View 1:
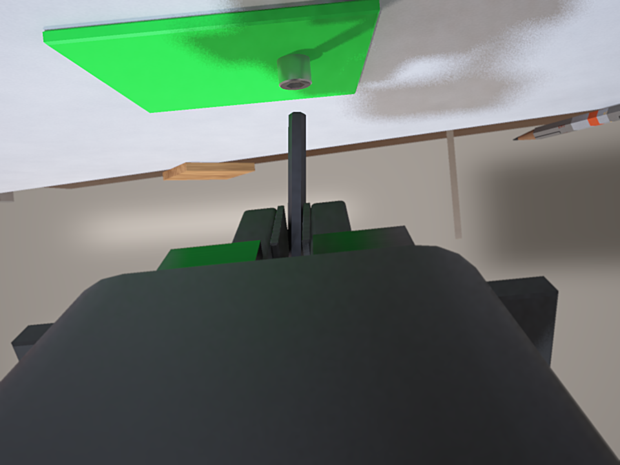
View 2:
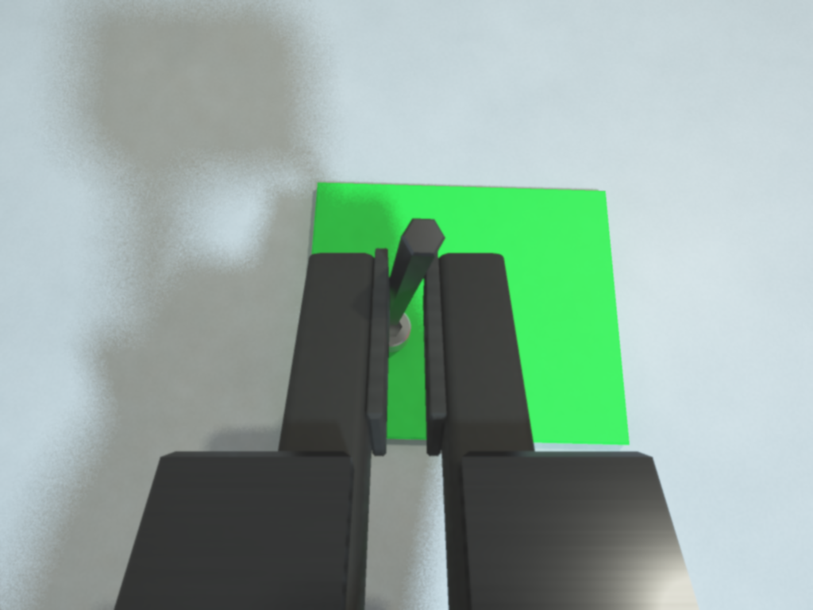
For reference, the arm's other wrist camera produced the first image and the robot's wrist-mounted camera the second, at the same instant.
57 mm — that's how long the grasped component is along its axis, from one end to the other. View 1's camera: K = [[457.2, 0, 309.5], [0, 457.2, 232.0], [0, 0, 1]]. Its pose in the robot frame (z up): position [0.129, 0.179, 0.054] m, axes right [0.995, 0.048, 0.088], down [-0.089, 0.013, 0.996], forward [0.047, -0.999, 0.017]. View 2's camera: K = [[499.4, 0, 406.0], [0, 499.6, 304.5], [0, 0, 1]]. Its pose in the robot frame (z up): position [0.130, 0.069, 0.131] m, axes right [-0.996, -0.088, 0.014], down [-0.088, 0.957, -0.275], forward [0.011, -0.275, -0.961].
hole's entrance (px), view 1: (295, 85)
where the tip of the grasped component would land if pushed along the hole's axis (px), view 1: (294, 86)
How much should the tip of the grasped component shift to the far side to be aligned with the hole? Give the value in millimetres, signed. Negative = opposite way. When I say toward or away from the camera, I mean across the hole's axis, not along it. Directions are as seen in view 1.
-0.7
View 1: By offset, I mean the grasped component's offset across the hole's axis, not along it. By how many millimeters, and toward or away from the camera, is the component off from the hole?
0.7 mm away from the camera.
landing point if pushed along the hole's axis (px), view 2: (391, 323)
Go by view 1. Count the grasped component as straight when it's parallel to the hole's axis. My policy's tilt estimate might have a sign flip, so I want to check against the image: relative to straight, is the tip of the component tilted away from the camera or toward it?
The tip is tilted away from the camera.
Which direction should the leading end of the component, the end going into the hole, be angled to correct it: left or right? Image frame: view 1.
left
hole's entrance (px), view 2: (390, 326)
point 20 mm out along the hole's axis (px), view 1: (301, 151)
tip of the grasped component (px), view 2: (391, 315)
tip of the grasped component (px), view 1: (297, 114)
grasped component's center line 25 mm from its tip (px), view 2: (400, 292)
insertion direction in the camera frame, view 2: [-0.01, 0.28, 0.96]
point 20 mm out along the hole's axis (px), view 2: (388, 303)
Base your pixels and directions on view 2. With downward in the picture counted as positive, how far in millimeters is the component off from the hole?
-0.6 mm
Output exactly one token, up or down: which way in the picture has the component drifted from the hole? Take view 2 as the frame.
up
